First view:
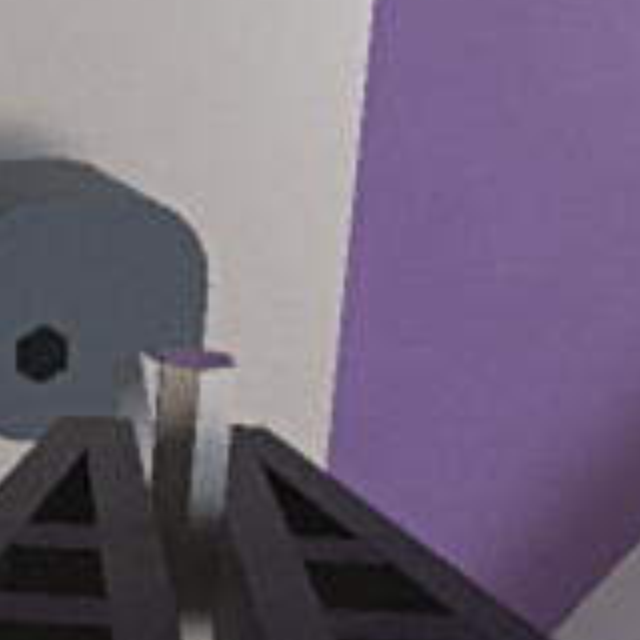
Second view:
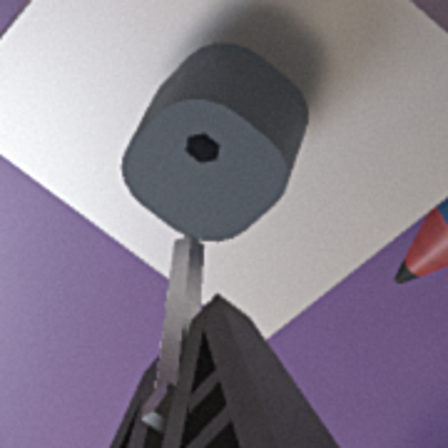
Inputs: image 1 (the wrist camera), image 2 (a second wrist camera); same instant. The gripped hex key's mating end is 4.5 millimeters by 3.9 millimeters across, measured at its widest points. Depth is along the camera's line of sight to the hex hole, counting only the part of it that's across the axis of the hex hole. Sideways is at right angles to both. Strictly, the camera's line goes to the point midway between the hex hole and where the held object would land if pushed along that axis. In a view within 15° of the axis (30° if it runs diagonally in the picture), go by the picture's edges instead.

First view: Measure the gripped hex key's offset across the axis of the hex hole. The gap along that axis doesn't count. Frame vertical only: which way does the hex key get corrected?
Toward the bottom
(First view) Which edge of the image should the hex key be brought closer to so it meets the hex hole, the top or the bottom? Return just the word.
bottom
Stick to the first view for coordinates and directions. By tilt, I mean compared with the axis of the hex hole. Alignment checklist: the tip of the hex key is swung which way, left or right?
right
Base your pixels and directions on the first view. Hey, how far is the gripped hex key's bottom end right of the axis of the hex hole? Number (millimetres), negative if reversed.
+0.4
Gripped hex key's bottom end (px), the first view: (137, 380)
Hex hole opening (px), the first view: (42, 354)
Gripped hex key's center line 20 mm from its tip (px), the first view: (154, 473)
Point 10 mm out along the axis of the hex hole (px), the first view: (87, 392)
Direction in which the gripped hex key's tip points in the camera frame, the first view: [0.00, -0.28, 0.96]
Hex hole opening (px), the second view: (202, 148)
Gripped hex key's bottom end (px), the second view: (188, 249)
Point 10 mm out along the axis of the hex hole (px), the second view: (183, 190)
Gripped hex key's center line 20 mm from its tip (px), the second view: (181, 319)
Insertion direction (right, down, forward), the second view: [0.19, -0.60, 0.78]
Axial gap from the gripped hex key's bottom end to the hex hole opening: 18.9 mm
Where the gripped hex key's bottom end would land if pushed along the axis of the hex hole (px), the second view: (223, 165)
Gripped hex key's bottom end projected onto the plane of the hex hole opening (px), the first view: (46, 310)
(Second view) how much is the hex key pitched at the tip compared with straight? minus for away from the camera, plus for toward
-19.3°
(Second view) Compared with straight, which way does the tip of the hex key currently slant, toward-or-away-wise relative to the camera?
Away from the camera
